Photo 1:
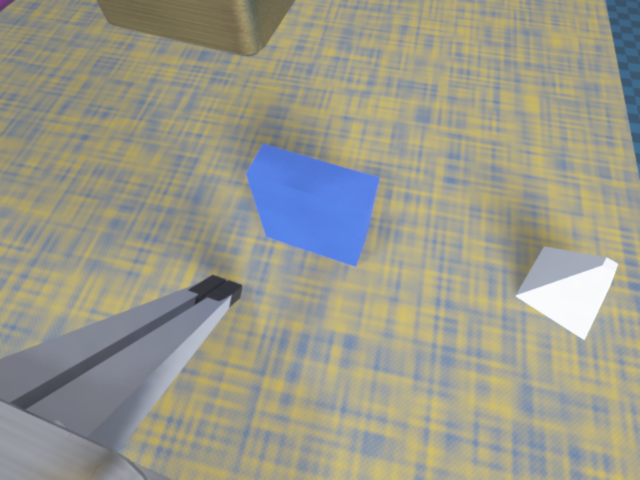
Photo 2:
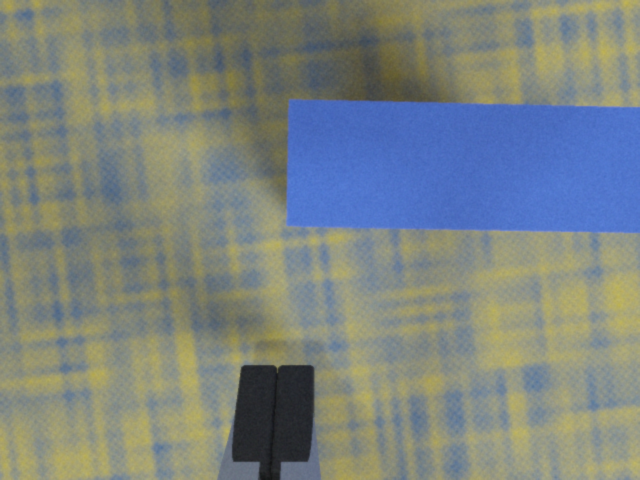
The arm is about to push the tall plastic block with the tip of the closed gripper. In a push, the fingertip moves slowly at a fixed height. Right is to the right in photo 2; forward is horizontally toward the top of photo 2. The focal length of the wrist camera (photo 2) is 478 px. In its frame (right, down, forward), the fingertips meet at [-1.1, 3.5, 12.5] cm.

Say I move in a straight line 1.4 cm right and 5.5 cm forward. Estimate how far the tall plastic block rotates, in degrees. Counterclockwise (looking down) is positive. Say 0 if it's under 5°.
-33
